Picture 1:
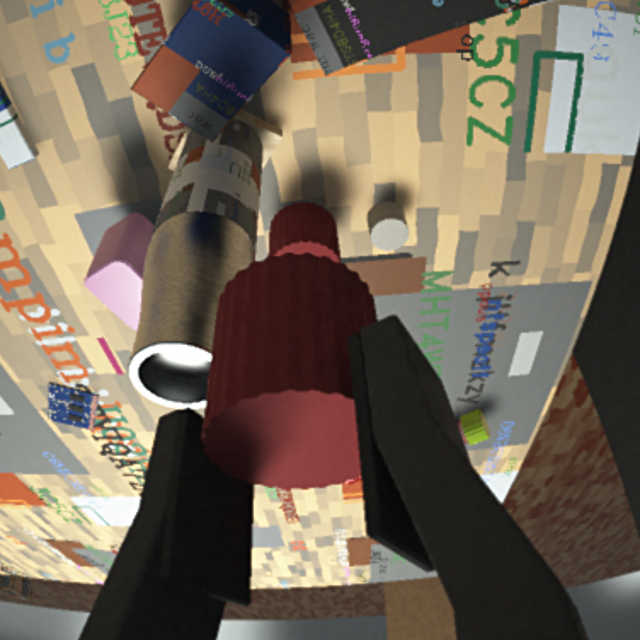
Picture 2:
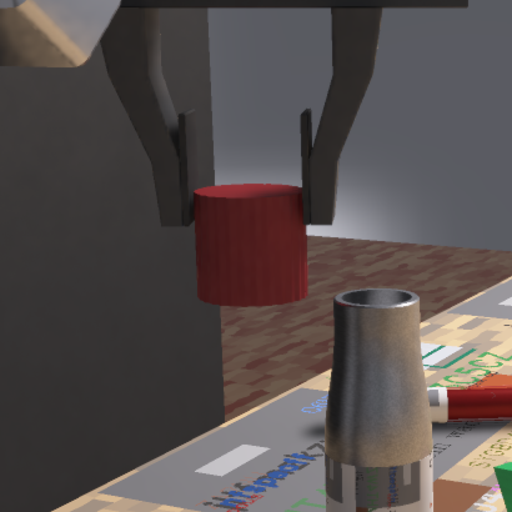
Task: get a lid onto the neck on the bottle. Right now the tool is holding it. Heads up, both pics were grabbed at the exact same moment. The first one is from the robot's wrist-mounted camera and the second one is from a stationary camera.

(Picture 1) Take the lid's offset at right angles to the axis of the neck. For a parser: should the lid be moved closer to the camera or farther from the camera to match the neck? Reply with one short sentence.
It should be moved farther from the camera.

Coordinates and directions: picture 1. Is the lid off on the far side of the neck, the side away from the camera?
No

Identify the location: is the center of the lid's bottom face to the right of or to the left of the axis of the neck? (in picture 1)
Right

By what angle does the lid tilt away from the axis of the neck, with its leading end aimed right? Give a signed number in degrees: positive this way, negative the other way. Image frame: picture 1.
0

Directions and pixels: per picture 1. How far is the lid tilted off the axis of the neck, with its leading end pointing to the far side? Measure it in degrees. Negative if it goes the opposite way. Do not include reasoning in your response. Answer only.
-1

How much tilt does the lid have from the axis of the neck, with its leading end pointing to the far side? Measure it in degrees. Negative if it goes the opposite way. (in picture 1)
-1
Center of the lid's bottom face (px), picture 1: (296, 314)
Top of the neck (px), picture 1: (179, 378)
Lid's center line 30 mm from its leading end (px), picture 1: (298, 439)
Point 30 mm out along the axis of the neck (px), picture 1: (162, 487)
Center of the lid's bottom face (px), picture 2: (253, 295)
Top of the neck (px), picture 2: (376, 297)
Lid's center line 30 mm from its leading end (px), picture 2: (250, 195)
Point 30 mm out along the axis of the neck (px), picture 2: (375, 199)
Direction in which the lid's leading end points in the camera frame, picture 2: [-0.01, 0.98, 0.22]
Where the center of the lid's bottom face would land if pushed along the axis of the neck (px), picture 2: (253, 301)
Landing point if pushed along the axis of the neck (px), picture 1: (296, 308)
